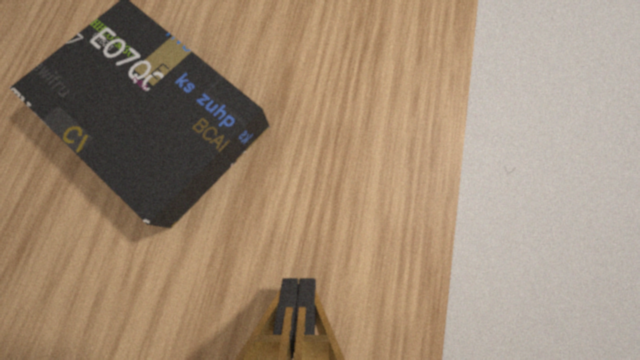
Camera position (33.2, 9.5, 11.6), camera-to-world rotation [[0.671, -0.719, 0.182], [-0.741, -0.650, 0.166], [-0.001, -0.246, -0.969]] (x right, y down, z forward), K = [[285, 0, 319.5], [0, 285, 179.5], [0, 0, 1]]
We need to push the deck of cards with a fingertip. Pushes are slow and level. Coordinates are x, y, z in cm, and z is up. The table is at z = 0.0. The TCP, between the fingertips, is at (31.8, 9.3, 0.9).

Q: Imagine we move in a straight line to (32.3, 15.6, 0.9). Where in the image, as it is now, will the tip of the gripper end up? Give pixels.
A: (191, 162)

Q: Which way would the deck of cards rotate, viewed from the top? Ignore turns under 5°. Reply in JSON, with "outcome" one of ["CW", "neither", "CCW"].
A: {"outcome": "neither"}

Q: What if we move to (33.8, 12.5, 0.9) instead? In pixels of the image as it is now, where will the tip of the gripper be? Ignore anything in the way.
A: (273, 185)
